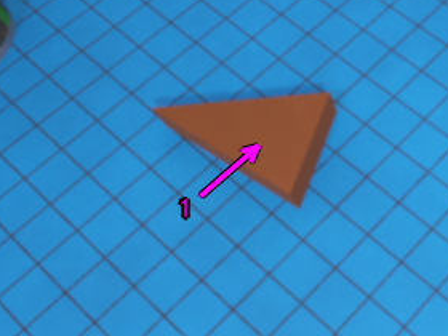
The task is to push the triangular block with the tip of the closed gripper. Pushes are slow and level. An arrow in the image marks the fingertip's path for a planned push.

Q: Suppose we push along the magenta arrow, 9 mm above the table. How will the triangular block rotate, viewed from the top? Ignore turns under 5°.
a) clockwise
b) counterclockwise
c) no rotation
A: c
